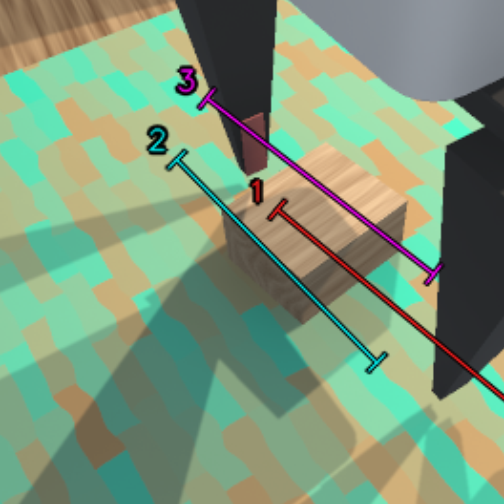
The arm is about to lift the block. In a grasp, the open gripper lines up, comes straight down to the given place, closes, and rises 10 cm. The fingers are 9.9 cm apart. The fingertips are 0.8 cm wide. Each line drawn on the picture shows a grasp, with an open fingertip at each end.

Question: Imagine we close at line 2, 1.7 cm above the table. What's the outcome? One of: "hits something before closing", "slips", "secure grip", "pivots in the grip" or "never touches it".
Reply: secure grip
